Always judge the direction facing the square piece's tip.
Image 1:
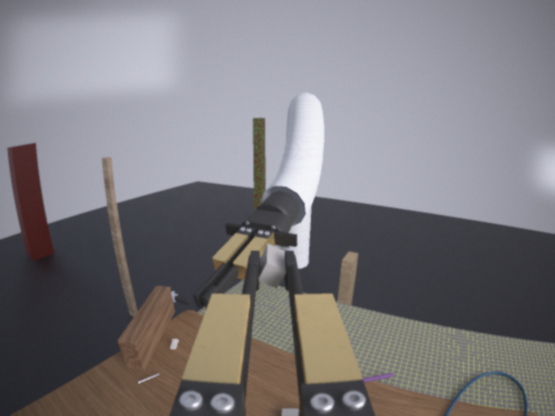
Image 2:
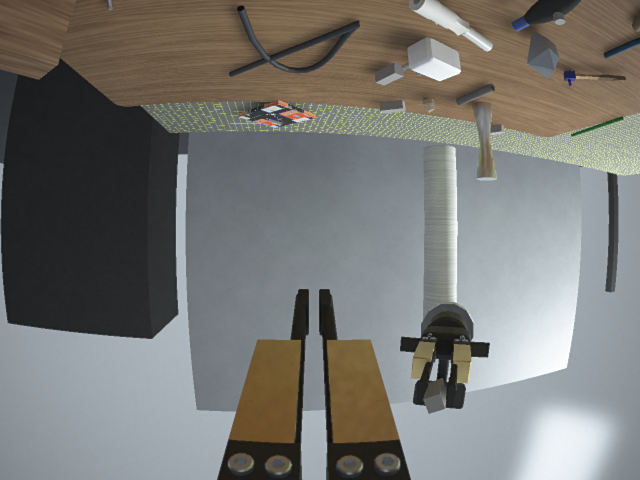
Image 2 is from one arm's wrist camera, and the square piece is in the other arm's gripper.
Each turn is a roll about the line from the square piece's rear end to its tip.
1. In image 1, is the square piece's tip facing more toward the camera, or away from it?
Away
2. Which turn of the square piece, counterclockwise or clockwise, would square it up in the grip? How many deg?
Clockwise, 26 deg
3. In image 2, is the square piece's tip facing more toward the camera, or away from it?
Toward
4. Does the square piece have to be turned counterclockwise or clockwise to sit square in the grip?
Clockwise
